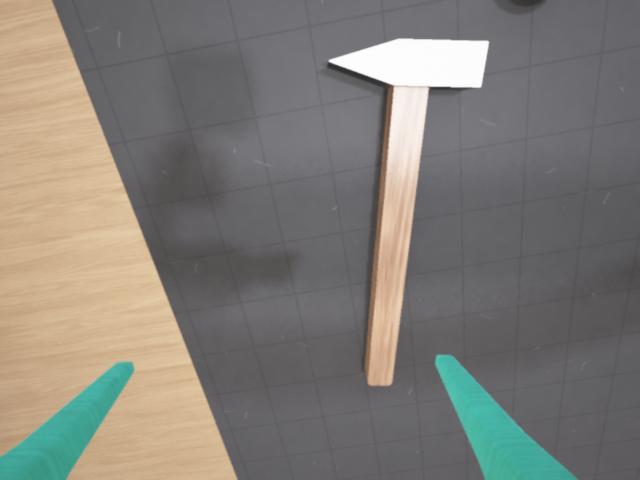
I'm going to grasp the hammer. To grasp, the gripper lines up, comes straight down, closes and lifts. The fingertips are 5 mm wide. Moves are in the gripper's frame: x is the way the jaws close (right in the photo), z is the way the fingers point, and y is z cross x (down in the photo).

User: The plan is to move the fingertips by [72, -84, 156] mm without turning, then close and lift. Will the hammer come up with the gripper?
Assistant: Yes.

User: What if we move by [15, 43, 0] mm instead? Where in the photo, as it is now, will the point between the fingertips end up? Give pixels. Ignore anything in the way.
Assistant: [334, 460]

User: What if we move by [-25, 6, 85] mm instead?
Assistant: [253, 266]

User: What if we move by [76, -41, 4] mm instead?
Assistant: [549, 229]

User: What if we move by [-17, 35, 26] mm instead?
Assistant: [254, 388]

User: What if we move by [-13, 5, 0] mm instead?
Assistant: [243, 377]

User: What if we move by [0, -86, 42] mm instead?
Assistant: [283, 71]

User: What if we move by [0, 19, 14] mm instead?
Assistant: [291, 376]

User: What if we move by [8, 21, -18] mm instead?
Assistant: [312, 466]
